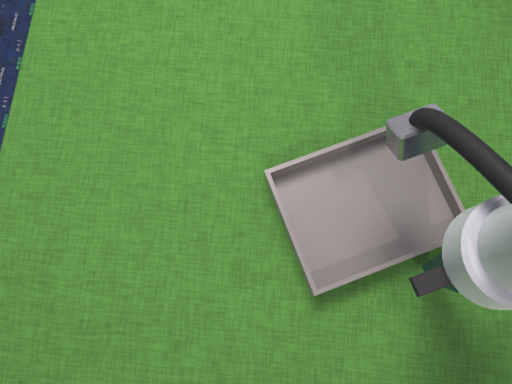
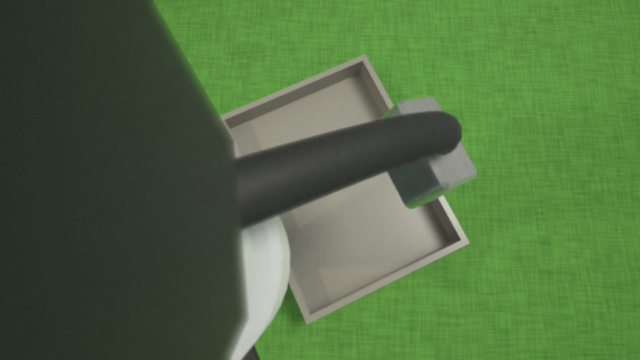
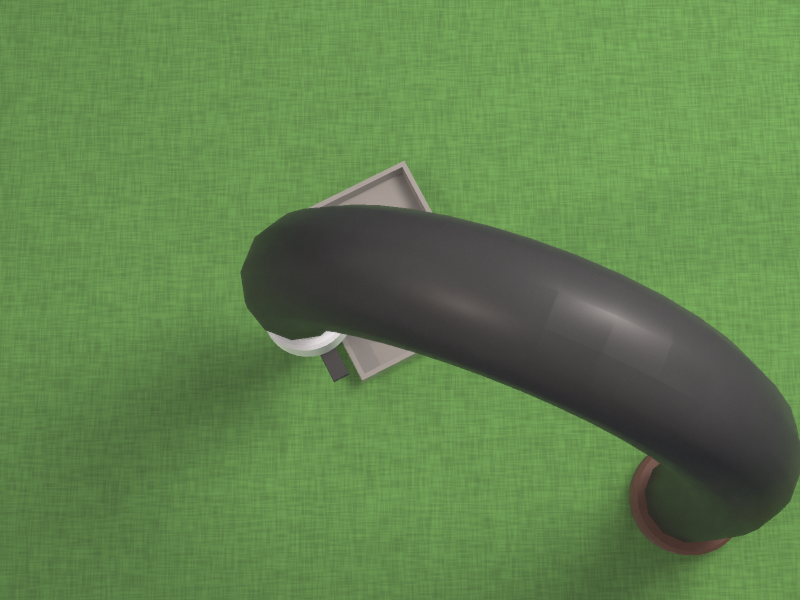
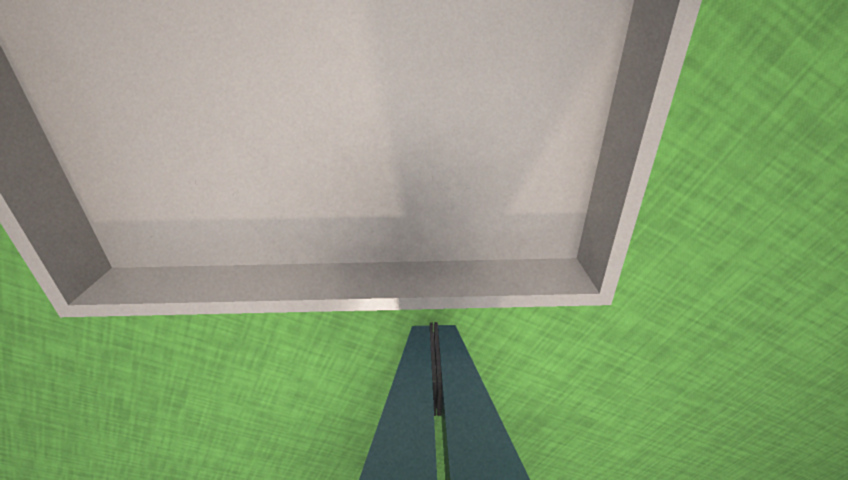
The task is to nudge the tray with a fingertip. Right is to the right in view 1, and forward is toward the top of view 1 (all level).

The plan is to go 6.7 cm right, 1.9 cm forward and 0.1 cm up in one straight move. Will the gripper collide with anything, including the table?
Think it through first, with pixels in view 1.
Path of the gripper's tip: [431, 271] to [508, 248]
Height above the table: 1.5 cm to 1.6 cm
Nothing is in the way.
Answer: No.
